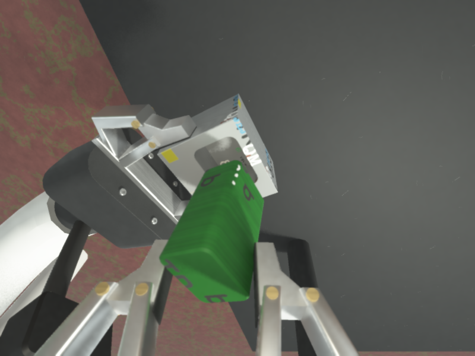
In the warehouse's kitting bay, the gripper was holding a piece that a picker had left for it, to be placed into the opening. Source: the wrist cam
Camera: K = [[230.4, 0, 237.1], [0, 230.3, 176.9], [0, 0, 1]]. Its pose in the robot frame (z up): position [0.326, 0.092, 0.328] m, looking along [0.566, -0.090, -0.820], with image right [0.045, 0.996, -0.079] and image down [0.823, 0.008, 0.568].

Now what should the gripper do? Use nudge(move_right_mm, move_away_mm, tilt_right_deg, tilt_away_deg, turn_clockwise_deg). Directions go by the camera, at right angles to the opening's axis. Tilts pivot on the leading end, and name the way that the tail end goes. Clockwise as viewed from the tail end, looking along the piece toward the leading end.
nudge(-5.8, -9.4, 10, 1, 2)
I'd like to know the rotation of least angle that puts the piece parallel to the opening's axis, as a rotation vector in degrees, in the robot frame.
[-10, 2, 1]
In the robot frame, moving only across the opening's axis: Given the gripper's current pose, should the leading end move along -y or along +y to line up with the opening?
-y
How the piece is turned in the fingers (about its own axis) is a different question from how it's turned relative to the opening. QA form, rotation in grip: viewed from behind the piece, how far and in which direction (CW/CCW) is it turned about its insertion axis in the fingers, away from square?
29° CCW
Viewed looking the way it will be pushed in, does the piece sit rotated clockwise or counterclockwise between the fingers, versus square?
counterclockwise
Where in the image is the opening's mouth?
[227, 167]
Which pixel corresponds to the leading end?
[234, 187]
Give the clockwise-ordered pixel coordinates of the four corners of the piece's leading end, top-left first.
[204, 171], [239, 159], [264, 202], [231, 210]
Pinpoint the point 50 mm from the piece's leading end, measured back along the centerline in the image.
[213, 253]
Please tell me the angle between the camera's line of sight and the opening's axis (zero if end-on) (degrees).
36°
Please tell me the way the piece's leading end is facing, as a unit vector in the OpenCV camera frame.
[0.19, -0.59, 0.79]
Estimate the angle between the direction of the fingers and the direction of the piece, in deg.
10°
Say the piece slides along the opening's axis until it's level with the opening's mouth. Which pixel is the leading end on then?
[235, 179]
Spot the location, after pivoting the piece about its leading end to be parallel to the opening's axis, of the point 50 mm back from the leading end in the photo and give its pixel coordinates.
[231, 257]
